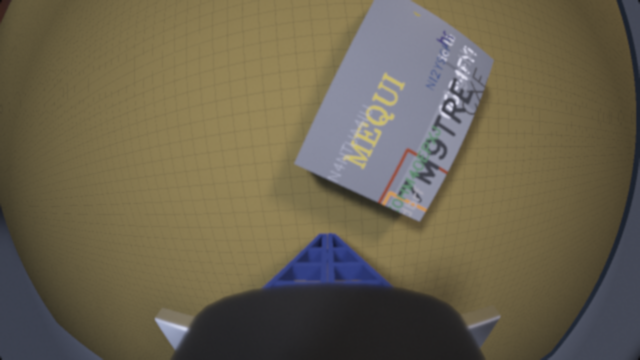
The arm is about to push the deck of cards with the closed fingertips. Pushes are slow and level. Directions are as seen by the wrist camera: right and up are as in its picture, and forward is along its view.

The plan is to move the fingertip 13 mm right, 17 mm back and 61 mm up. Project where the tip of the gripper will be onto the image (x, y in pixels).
(356, 116)

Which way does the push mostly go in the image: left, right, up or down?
up

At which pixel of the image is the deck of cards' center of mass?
(402, 102)

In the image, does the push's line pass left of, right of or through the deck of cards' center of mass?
Left of it

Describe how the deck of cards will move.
It slides, and turns clockwise by about 15° (seen from above).
